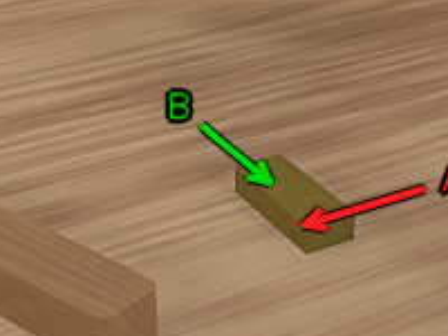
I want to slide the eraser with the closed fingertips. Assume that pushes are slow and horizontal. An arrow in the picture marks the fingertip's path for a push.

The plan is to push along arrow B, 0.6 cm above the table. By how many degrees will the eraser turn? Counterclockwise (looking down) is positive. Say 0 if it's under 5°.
0
